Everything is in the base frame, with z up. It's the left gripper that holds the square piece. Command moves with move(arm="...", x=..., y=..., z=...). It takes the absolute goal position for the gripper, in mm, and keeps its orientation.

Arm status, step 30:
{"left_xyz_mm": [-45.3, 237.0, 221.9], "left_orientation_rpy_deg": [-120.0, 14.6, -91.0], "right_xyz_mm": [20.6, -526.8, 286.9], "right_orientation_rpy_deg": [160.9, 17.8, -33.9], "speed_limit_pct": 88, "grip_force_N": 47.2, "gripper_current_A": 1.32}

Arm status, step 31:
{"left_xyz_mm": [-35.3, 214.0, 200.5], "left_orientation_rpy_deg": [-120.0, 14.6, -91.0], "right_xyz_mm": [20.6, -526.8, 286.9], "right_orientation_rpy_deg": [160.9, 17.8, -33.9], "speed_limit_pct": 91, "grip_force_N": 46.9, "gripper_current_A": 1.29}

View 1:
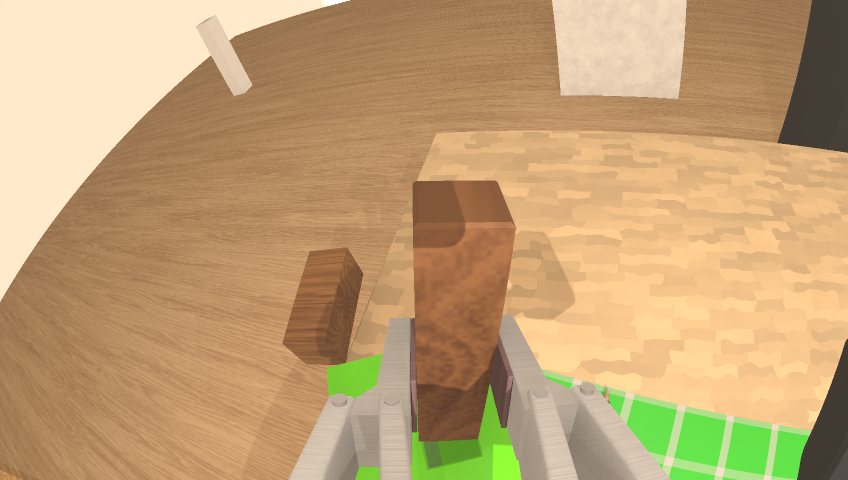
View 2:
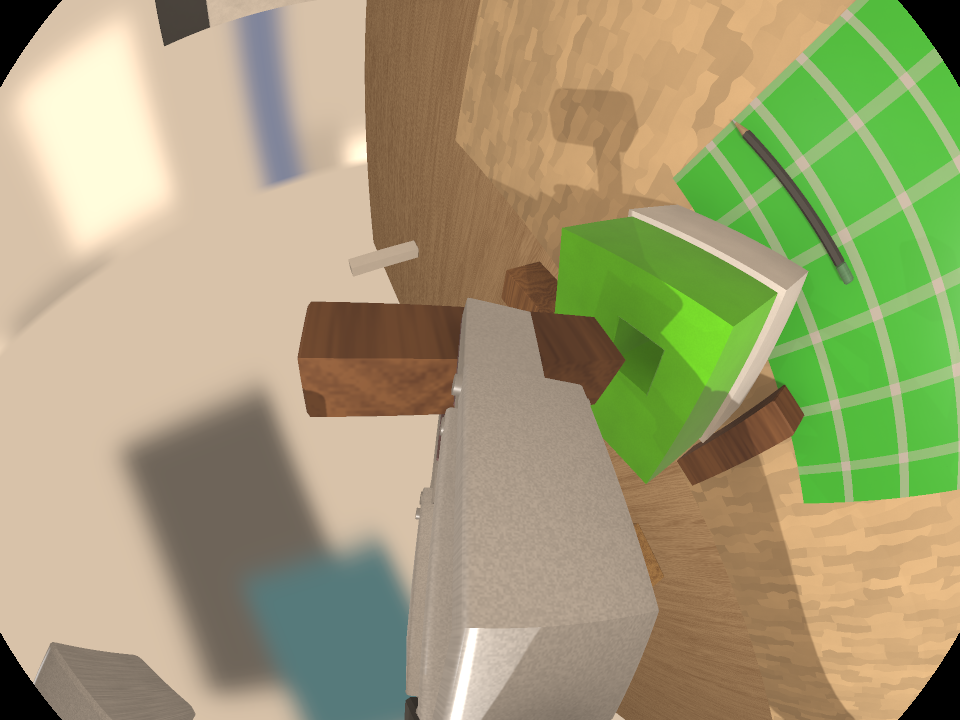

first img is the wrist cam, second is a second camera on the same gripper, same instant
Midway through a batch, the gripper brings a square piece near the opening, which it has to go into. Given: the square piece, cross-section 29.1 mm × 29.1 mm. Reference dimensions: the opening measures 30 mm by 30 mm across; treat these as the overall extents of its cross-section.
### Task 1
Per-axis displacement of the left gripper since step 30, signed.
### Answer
[10.0, -23.0, -21.4]

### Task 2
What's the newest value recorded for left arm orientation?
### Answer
[-120.0, 14.6, -91.0]

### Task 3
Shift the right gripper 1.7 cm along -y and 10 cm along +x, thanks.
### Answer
move(arm="right", x=120.6, y=-543.8, z=286.9)
